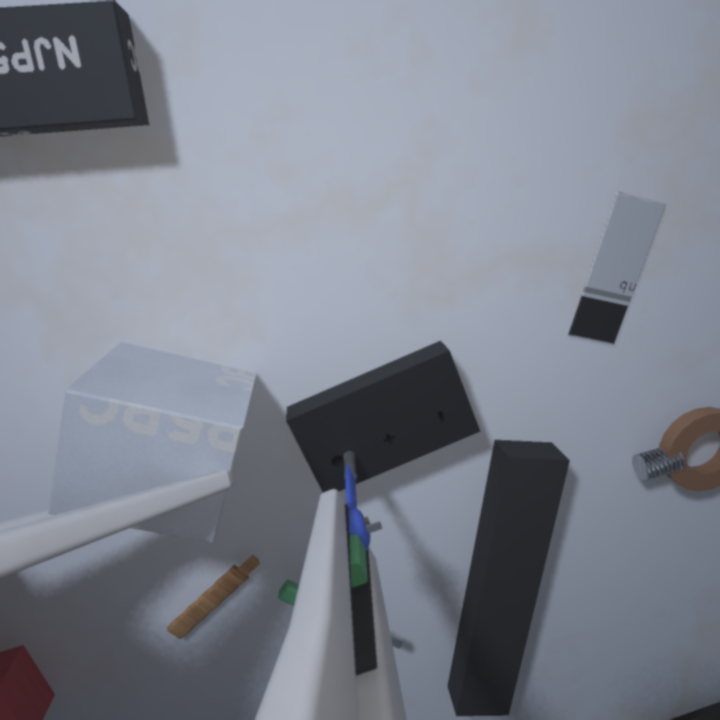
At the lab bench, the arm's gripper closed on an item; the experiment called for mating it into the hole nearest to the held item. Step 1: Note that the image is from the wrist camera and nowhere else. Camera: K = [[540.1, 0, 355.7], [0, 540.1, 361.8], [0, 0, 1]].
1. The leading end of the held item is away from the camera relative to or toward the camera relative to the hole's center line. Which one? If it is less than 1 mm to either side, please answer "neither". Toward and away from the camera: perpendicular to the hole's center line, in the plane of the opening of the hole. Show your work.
Leading end at (349, 455), hole at (337, 461)
Gap along the axis ≈ 0.3 mm
Pushed straight in, it lands at (349, 455)
Its miss has a component of 4.0 px toward the camera
Scale that way ≈ 2.77 px/mm
Offset = 4.0 / 2.77 = 1.4 mm
=> toward

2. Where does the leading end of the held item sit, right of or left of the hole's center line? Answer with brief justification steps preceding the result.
Leading end at (349, 455), hole at (337, 461)
Gap along the axis ≈ 0.3 mm
Pushed straight in, it lands at (349, 455)
Its miss has a component of 12.7 px right
Scale that way ≈ 3.1 px/mm
Offset = 12.7 / 3.1 = 4.1 mm
=> right

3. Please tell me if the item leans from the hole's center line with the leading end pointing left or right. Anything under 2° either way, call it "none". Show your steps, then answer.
Leading end at (349, 455)
50 mm back along its center line: (354, 570)
If it were straight, that would be at (368, 555)
The difference has a component of 16.3 px left
At about 4.25 px/mm, that's 16.3 / 4.25 = 3.8 mm
Its rear end leans asin(3.8 / 50) = 4° that way, so its leading end points right
=> right

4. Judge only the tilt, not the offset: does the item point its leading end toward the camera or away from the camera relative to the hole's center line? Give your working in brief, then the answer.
Leading end at (349, 455)
50 mm back along its center line: (354, 570)
If it were straight, that would be at (368, 555)
The difference has a component of 12.9 px away from the camera
At about 3.54 px/mm, that's 12.9 / 3.54 = 3.6 mm
Its rear end leans asin(3.6 / 50) = 4° that way, so its leading end points toward the camera
=> toward

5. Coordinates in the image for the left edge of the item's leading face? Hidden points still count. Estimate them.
(344, 456)

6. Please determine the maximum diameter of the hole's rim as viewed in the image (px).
13 px

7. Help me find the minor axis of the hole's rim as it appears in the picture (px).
11 px

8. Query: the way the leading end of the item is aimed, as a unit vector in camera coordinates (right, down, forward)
[-0.03, -0.38, 0.92]
